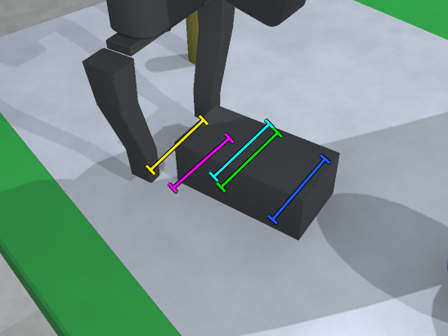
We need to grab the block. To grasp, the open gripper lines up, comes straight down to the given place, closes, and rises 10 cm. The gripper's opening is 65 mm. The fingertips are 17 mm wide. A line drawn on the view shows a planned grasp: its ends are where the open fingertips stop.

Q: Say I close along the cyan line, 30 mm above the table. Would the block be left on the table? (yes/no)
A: no
